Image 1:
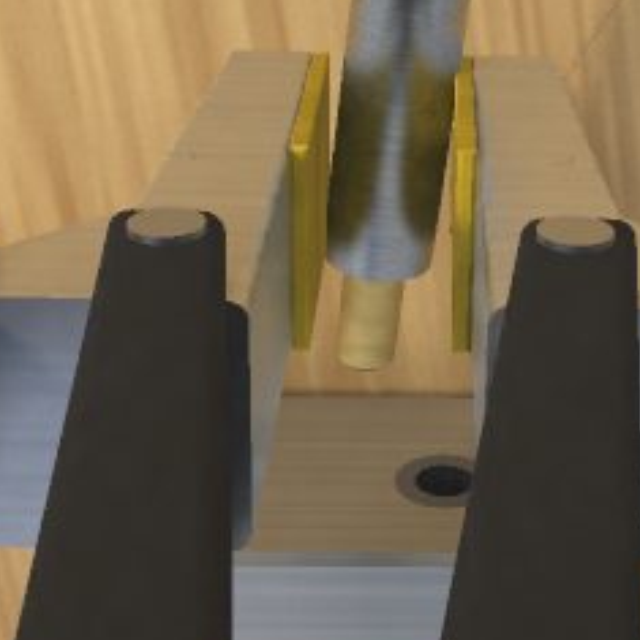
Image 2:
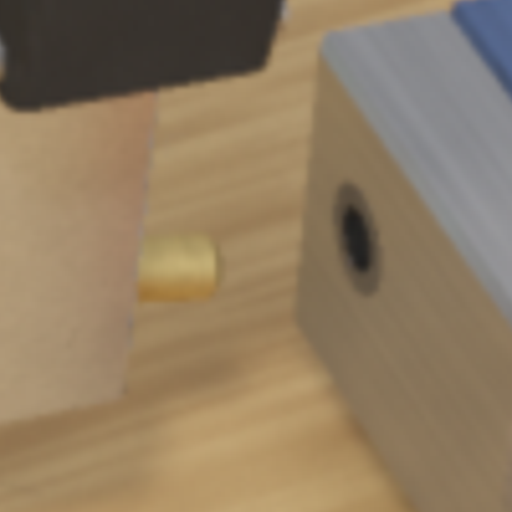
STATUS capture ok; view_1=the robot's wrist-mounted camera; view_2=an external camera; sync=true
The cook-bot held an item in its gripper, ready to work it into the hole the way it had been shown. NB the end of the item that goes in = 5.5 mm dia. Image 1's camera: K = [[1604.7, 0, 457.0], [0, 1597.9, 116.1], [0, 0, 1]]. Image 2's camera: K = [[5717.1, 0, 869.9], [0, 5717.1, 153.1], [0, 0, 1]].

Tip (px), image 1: (363, 360)
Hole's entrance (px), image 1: (444, 480)
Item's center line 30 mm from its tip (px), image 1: (403, 54)
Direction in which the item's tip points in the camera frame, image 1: [-0.13, 0.91, 0.39]
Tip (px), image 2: (215, 265)
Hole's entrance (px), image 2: (357, 239)
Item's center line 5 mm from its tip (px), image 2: (156, 268)
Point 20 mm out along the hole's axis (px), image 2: (136, 285)
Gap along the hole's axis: 17 mm
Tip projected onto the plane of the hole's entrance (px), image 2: (400, 227)
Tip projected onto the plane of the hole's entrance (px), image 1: (363, 519)

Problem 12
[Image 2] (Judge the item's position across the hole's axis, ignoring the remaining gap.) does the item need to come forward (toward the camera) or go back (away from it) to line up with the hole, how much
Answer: back, 10 mm

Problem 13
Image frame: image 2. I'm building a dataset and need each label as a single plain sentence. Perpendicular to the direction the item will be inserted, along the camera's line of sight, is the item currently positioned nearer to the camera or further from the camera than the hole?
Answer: It is positioned nearer to the camera.

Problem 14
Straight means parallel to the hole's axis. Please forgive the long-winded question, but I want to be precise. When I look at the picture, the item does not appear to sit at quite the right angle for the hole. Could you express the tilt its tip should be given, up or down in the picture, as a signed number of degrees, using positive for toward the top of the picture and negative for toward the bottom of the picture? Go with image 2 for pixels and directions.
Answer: +8°

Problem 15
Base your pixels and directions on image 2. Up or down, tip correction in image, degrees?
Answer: Up 8°

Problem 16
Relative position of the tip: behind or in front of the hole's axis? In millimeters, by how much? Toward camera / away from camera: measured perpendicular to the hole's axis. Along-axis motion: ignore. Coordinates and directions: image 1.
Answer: In front, 7 mm

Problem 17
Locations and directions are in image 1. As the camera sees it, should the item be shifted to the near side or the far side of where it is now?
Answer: the far side

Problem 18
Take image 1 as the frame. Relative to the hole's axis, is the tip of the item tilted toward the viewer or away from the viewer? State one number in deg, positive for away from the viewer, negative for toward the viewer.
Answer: 5

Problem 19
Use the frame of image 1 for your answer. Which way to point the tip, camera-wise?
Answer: Toward the camera.
